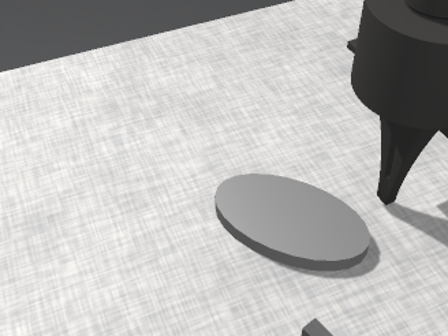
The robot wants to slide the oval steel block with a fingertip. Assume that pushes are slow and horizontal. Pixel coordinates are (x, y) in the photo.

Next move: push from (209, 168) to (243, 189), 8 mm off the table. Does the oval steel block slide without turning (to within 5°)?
Yes
